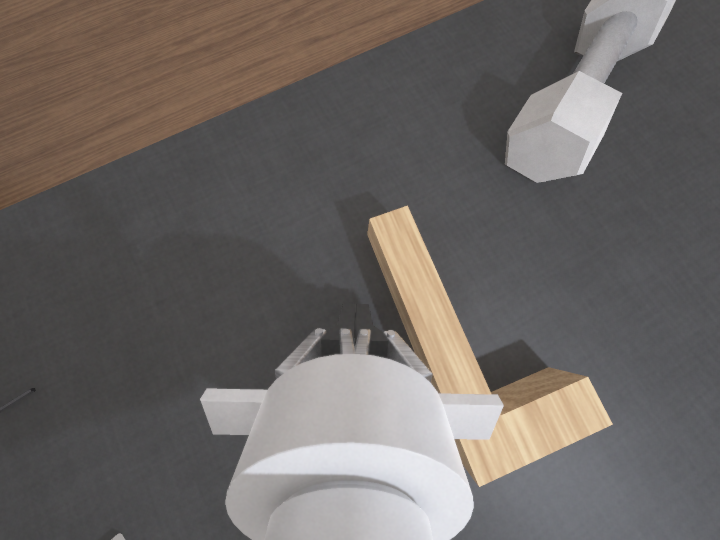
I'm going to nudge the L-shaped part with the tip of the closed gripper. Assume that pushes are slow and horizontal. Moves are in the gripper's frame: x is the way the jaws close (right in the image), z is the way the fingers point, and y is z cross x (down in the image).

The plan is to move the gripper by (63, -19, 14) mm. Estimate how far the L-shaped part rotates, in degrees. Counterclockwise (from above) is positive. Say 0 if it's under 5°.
-21

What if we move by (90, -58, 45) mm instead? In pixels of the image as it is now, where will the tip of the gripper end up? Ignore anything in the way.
(475, 221)

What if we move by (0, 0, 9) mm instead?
(355, 308)
